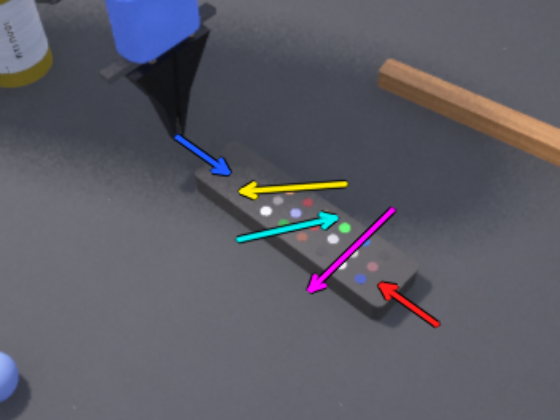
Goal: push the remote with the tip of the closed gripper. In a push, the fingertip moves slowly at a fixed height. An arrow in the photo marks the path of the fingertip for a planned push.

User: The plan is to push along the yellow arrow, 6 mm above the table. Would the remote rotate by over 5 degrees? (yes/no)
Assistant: yes
